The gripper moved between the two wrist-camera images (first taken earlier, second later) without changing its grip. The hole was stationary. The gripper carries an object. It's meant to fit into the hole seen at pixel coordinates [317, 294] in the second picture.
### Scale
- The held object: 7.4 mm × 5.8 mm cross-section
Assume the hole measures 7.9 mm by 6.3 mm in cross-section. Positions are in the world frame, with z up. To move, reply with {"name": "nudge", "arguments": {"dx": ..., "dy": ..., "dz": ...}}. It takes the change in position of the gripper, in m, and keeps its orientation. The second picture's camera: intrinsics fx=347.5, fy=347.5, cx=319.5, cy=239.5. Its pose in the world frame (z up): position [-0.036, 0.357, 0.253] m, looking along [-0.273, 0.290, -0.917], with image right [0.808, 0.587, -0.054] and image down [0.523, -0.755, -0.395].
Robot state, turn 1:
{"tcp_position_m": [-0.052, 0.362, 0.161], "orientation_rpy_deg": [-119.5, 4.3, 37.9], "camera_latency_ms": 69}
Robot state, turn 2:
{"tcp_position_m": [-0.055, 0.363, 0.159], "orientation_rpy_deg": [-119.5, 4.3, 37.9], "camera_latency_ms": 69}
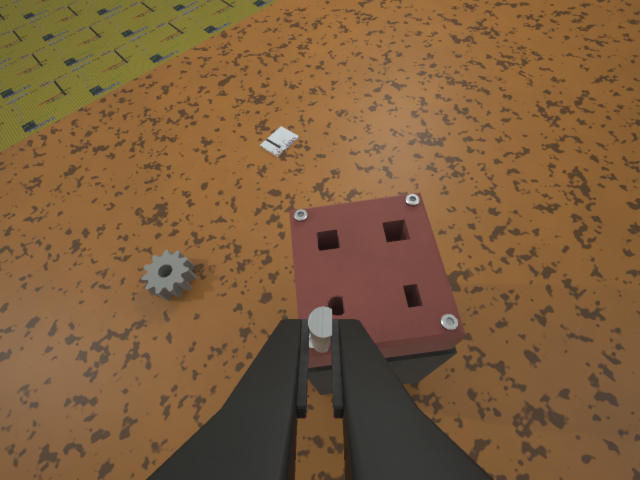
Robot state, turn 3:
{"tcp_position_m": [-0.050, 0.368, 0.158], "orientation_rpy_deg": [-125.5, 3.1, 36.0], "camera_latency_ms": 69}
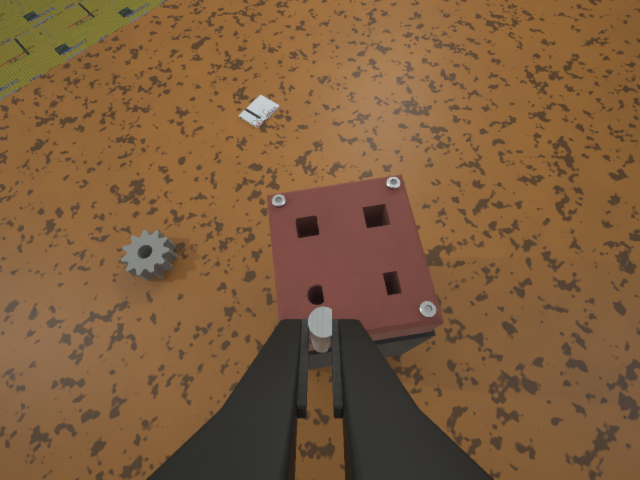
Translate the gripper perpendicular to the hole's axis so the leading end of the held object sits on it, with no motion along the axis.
{"name": "nudge", "arguments": {"dx": -0.012, "dy": 0.014, "dz": 0.000}}
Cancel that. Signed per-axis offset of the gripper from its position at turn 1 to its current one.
[0.002, 0.006, -0.003]
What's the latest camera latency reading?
69 ms
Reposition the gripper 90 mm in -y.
{"name": "nudge", "arguments": {"dx": 0.000, "dy": -0.090, "dz": 0.000}}
